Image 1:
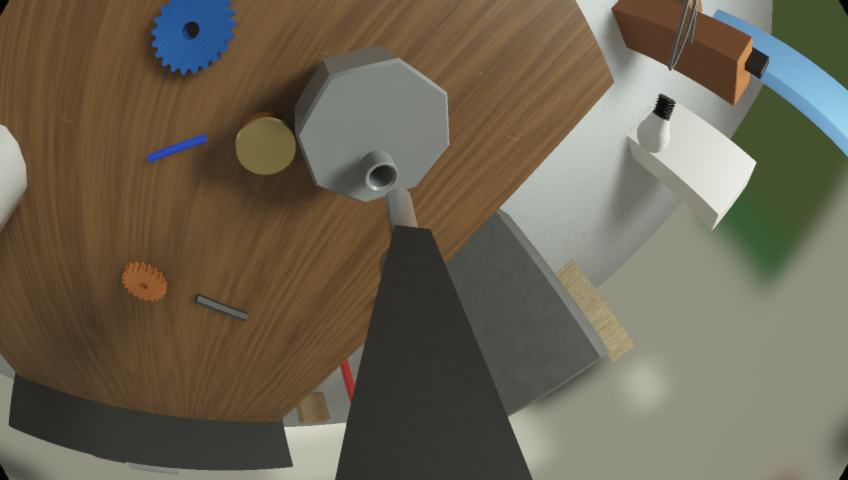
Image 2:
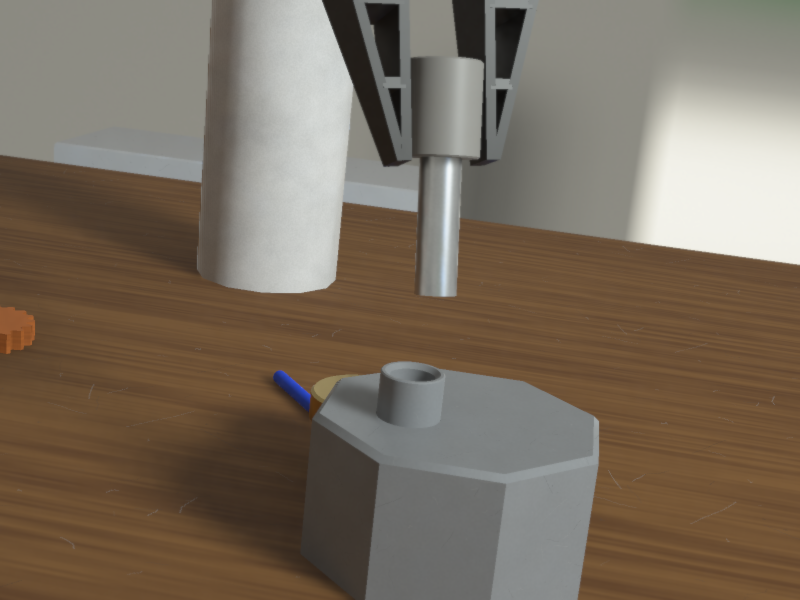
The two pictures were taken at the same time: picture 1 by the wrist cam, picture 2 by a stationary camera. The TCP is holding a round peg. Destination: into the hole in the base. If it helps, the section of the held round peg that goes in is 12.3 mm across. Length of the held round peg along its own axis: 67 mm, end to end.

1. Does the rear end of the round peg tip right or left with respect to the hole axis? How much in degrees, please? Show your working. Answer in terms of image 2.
Leading end at (435, 294)
50 mm back along its center line: (442, 120)
If it were straight, that would be at (454, 122)
The difference has a component of 12.7 px left
At about 3.55 px/mm, that's 12.7 / 3.55 = 3.6 mm
Its rear end leans asin(3.6 / 50) = 4° that way, so its leading end points right
Answer: 4 degrees left
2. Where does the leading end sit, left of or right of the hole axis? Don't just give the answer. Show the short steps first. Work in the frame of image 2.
Leading end at (435, 294), hole at (413, 371)
Gap along the axis ≈ 23.9 mm
Pushed straight in, it lands at (426, 372)
Its miss has a component of 13.3 px right
Scale that way ≈ 3.41 px/mm
Offset = 13.3 / 3.41 = 3.9 mm
Answer: right
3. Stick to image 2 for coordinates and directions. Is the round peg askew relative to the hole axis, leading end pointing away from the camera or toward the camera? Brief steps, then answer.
If it were straight, the round peg would be seen about 75° from end-on
It's seen about 86° from end-on
Its rear end leans 86 - 75 = 11° away from the camera, so its leading end points toward the camera
Answer: toward
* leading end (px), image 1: (397, 198)
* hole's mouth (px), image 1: (381, 178)
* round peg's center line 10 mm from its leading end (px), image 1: (400, 211)
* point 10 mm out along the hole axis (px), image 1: (386, 188)
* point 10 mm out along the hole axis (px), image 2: (416, 339)
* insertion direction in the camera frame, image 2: [-0.10, 0.96, 0.27]
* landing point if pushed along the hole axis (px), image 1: (384, 172)
